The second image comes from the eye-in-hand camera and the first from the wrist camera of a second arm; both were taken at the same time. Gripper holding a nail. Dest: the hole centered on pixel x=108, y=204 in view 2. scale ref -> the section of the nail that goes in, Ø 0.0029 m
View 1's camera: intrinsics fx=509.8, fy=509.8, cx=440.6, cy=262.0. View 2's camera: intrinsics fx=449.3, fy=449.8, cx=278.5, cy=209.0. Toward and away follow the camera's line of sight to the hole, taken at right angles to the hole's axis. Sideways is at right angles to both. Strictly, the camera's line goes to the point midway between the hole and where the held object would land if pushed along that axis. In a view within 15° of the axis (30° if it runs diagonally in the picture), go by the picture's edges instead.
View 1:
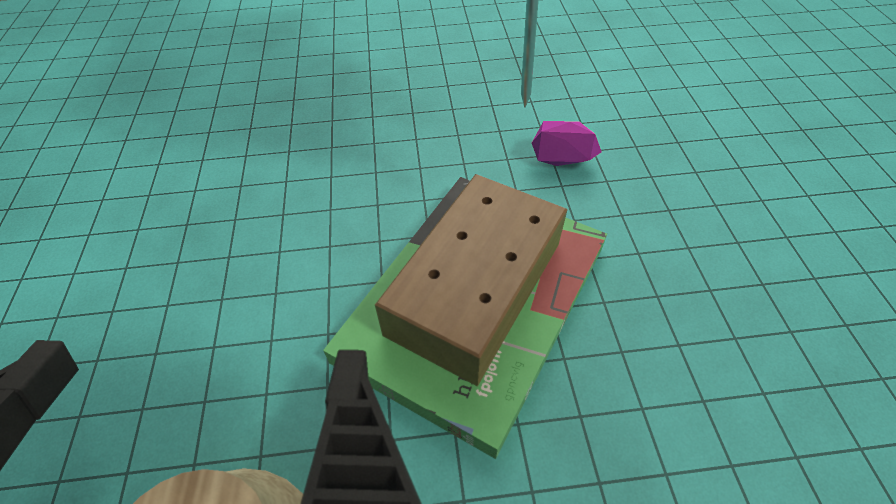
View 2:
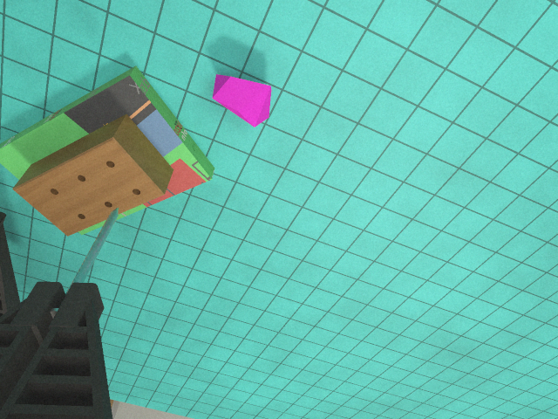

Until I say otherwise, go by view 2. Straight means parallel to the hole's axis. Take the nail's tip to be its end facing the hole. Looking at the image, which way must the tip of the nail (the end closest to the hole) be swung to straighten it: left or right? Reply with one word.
left
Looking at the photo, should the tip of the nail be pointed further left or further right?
It should be pointed further left.
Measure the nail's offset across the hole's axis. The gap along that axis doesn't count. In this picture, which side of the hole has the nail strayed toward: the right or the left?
It has strayed toward the right.
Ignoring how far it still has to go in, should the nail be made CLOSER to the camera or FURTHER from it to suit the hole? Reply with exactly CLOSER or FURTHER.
FURTHER
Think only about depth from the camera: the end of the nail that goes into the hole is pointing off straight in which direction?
Away from the camera
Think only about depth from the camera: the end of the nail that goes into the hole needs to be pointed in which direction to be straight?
Toward the camera
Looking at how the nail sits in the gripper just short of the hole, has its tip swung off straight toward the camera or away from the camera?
Its tip has swung 6° away from the camera.
